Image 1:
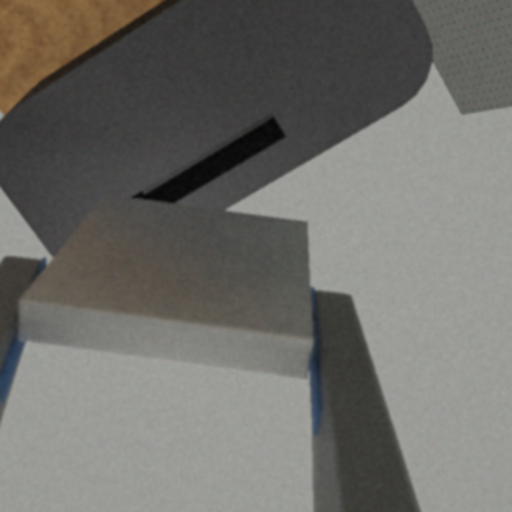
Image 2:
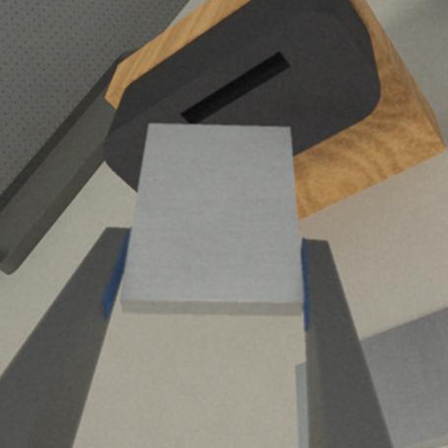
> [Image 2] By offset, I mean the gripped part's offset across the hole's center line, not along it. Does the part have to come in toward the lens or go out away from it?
out

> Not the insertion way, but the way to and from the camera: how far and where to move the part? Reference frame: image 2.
2 mm farther from the camera

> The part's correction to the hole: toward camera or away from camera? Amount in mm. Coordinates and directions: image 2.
Away from camera, 2 mm.

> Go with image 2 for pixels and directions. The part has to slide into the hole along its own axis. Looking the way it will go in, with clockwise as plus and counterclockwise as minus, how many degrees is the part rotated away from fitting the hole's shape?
+39°

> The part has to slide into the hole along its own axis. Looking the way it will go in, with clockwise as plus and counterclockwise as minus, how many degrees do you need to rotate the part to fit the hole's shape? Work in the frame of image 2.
-39°

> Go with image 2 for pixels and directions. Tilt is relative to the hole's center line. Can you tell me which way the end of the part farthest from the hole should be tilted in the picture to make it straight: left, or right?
Left

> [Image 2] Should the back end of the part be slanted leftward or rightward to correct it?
It should be slanted leftward.

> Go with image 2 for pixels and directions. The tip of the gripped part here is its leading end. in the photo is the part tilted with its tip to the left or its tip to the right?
left

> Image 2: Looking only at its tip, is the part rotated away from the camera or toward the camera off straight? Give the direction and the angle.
Toward the camera, 4°

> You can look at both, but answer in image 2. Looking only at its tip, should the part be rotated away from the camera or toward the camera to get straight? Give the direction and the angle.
Away from the camera, 4°

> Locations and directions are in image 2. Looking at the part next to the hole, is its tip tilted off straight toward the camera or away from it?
Its tip is tilted off toward the camera.

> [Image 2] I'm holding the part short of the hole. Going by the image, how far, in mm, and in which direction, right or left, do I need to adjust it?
2 mm, right

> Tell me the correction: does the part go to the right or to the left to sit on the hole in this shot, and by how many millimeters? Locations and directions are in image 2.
To the right, 2 millimeters
